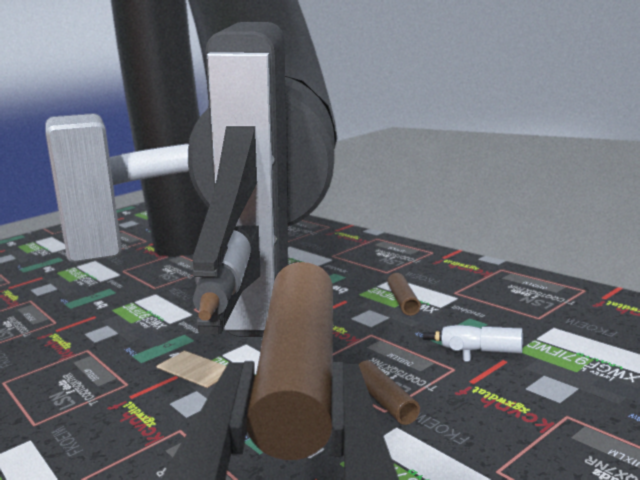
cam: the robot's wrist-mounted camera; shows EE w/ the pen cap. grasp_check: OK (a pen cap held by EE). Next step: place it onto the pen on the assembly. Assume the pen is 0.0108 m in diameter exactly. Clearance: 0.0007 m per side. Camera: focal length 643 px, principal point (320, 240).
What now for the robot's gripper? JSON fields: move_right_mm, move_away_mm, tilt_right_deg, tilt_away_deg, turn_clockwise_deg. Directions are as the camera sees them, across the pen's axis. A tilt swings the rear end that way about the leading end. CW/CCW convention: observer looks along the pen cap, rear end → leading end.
{"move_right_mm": -23.5, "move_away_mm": 15.7, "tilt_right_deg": 0, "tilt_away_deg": 0, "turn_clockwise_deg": 0}

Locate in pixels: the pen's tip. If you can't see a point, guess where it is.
(204, 315)

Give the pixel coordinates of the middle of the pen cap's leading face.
(303, 288)

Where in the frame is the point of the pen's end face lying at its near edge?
(205, 310)

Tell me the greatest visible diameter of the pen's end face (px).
12 px

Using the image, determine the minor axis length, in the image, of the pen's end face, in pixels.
10 px

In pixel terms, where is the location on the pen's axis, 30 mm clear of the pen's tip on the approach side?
(179, 380)

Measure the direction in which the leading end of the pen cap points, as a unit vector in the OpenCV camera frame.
[0.02, -0.38, 0.92]

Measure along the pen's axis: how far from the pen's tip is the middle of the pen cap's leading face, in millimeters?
1.8 mm

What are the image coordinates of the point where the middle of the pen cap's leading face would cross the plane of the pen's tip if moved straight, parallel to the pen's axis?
(303, 285)

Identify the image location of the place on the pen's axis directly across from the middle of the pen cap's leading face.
(203, 318)
